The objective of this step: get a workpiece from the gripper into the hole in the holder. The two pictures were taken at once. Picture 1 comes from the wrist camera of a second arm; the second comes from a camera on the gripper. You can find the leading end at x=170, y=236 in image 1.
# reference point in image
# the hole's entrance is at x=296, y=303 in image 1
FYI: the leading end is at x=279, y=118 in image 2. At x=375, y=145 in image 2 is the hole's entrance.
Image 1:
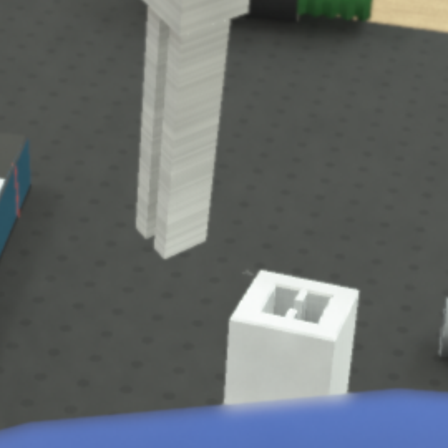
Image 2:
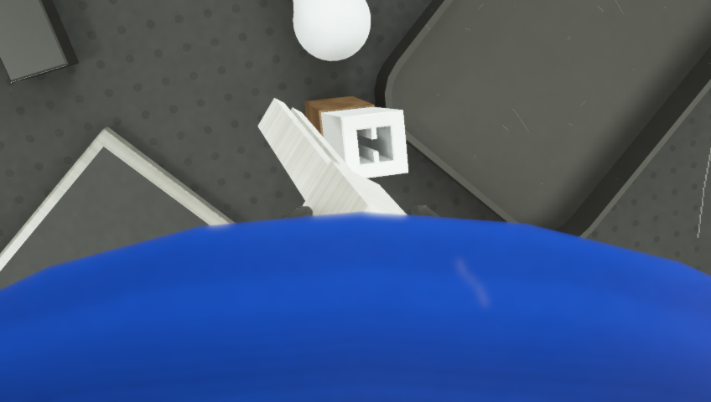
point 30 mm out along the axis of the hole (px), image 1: x=312, y=132
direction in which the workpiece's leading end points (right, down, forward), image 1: [-0.17, 0.62, 0.76]
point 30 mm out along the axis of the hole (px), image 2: x=405, y=156
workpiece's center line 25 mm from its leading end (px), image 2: x=305, y=153
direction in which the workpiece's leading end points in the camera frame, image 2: [-0.34, -0.43, 0.84]
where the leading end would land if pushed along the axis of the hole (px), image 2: x=278, y=118
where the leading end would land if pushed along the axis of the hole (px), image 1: x=170, y=246
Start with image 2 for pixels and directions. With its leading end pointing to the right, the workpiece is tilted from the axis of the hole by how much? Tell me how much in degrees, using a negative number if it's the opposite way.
-9
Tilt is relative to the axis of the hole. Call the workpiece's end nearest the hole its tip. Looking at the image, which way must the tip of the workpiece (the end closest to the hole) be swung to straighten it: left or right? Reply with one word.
right
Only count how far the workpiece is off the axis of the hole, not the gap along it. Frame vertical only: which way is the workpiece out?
Toward the top
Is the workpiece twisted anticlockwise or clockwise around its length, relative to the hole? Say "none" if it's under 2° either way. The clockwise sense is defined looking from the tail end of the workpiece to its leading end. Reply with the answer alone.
clockwise
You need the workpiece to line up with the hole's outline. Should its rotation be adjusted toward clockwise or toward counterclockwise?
It should be adjusted toward counterclockwise.
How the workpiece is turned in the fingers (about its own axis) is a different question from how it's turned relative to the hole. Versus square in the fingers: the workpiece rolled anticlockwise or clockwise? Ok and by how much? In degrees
35° clockwise
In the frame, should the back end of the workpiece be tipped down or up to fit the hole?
up
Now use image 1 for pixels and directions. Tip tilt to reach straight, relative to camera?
18° toward the camera.
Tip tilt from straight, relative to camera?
18° away from the camera.
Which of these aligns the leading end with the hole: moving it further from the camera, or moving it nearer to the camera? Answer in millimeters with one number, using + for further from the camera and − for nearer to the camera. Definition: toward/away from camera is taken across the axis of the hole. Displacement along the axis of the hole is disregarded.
-16.4
